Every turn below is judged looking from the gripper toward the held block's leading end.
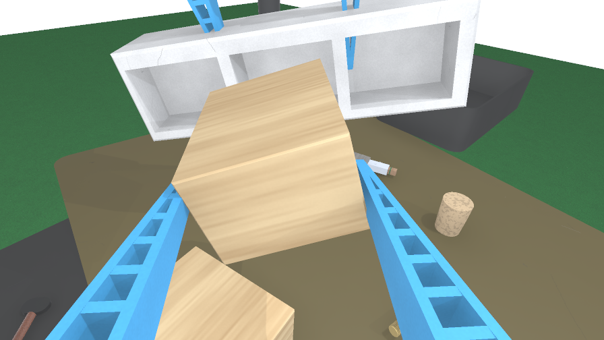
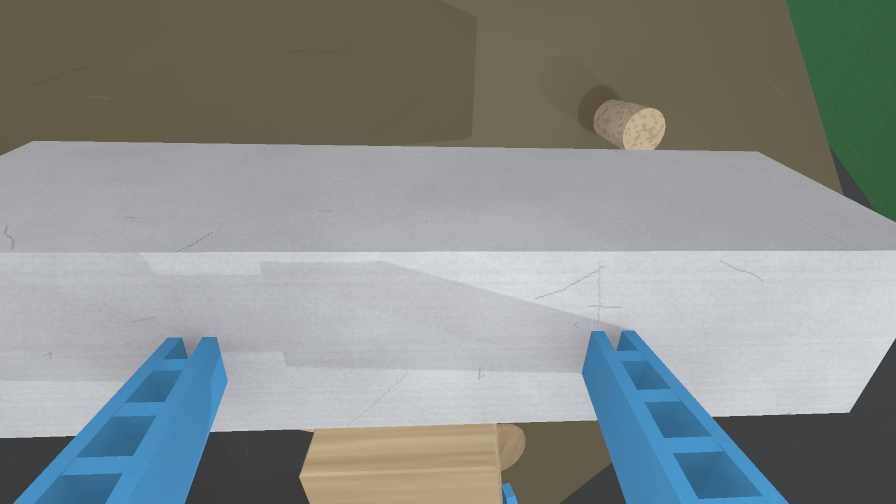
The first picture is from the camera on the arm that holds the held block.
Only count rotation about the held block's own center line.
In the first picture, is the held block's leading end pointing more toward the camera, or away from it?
Away
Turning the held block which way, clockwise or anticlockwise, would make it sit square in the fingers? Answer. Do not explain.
Clockwise
